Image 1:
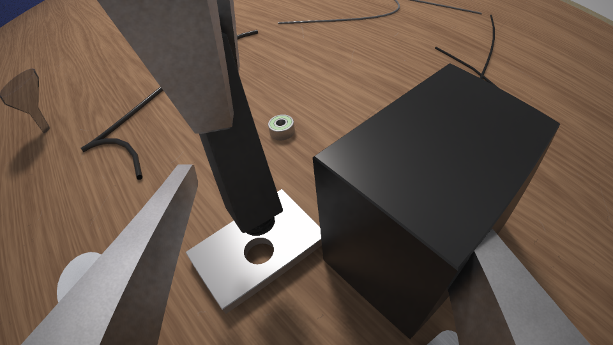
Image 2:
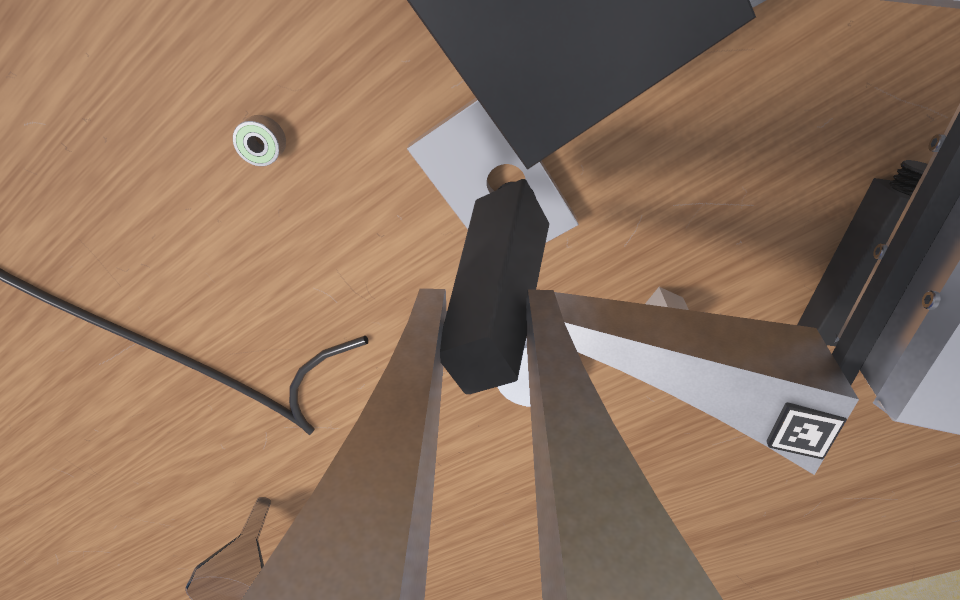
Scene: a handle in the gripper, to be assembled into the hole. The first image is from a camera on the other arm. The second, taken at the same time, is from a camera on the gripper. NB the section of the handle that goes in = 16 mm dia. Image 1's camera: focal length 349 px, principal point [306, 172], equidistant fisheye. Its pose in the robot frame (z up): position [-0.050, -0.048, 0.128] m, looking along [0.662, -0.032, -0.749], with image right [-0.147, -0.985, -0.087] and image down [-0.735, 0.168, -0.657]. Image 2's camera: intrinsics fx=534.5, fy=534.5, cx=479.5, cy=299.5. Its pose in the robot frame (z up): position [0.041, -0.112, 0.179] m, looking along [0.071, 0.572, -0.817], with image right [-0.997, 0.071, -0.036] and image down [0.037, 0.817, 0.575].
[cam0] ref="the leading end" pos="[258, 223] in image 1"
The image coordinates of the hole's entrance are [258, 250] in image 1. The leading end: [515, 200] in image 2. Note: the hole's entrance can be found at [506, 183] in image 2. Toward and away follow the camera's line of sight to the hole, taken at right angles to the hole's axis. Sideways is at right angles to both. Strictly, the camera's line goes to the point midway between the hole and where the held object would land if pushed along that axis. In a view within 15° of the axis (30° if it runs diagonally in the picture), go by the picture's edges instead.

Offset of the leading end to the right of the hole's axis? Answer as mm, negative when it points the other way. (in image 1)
5.0
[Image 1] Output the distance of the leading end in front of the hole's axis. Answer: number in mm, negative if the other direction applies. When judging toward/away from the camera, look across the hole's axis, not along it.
4.9
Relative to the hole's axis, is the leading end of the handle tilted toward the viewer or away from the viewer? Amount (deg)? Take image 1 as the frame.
7° toward
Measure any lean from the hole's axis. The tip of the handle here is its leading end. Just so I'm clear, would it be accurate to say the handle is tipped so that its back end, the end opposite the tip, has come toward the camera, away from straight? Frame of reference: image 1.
No
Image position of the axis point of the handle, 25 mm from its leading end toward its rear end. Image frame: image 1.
[244, 184]
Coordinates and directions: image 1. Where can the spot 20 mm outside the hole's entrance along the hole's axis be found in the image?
[250, 231]
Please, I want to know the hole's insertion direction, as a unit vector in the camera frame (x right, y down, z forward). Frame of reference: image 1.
[0.09, 0.66, 0.75]
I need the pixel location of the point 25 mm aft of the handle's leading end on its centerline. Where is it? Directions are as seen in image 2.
[507, 234]
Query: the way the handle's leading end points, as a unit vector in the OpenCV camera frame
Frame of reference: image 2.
[0.16, -0.60, 0.78]
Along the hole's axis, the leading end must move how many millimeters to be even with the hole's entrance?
30.7 mm
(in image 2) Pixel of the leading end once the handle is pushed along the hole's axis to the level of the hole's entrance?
[514, 168]
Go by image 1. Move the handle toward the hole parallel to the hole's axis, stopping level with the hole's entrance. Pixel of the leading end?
[270, 254]
